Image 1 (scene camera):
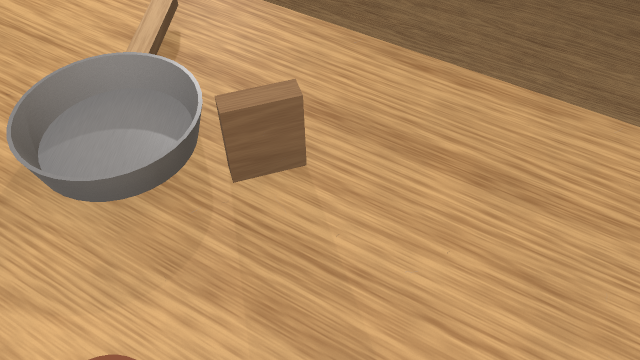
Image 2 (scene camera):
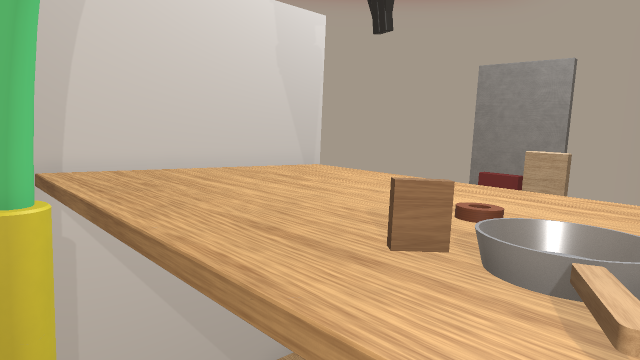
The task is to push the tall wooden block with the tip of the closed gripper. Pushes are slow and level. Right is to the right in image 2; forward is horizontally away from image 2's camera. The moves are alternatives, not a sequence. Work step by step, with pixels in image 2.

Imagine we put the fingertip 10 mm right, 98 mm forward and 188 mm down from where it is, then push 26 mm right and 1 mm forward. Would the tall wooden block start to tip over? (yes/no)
Center of mass: [419, 214]
Path: [368, 234] to [392, 235]
The push is 14 mm up, and the edge of the base is 31 mm past the center of mass.
Tipping takes table friction over about 2.2, and most tables have less.
Answer: no

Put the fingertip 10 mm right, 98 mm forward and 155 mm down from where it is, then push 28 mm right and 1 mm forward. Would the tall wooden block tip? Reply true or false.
Center of mass: [419, 214]
Path: [370, 204] to [396, 205]
The push is 47 mm up, and the edge of the base is 31 mm past the center of mass.
Tipping takes table friction over about 0.7, and most tables have less.
Answer: false

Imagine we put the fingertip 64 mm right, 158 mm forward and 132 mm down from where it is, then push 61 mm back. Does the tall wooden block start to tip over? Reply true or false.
Center of mass: [419, 214]
Path: [410, 179] to [422, 186]
The push is 69 mm up, and the edge of the base is 10 mm past the center of mass.
Tipping takes table friction over about 0.1, and most tables have more.
Answer: true
